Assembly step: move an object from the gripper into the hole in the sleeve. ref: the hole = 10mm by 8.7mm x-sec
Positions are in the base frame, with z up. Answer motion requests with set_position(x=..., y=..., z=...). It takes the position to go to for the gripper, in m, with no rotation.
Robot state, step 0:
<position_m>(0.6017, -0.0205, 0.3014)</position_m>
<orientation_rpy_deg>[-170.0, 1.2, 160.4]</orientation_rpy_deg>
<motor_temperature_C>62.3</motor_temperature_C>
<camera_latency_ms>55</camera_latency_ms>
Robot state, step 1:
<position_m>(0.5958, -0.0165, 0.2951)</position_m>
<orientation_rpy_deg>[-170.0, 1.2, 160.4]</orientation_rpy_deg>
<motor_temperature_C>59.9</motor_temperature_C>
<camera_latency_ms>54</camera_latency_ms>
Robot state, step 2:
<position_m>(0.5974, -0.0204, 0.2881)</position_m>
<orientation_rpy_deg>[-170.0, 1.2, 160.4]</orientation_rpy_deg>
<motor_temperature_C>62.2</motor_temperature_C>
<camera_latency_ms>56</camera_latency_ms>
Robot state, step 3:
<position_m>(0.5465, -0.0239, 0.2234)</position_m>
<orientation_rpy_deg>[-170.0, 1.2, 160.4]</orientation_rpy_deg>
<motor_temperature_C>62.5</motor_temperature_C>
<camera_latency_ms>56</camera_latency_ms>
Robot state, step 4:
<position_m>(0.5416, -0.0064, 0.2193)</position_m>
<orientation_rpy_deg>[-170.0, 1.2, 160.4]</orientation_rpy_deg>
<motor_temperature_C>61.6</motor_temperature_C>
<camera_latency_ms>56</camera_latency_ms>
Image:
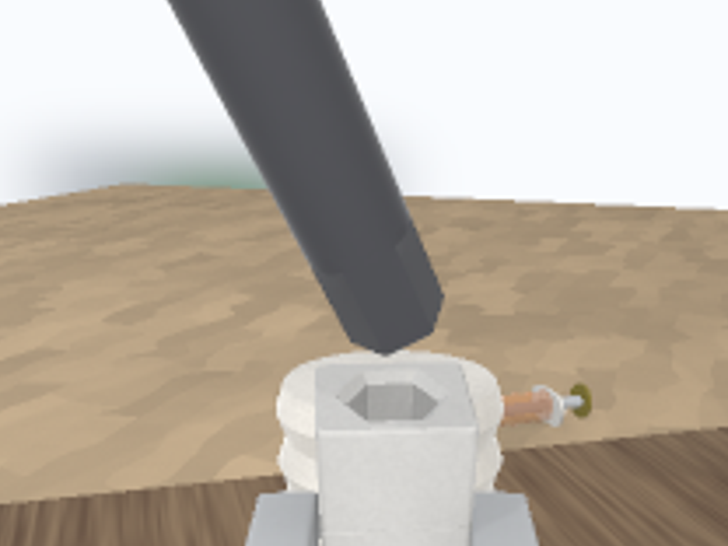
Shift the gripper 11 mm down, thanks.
set_position(x=0.5416, y=-0.0064, z=0.2083)
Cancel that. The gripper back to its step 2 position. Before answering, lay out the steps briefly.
Now at (0.5416, -0.0064, 0.2193)
Move by (0.0558, -0.0140, 0.0688)
x: 0.5416 + 0.0558 = 0.5974
y: -0.0064 - 0.0140 = -0.0204
z: 0.2193 + 0.0688 = 0.2881
Final answer: set_position(x=0.5974, y=-0.0204, z=0.2881)
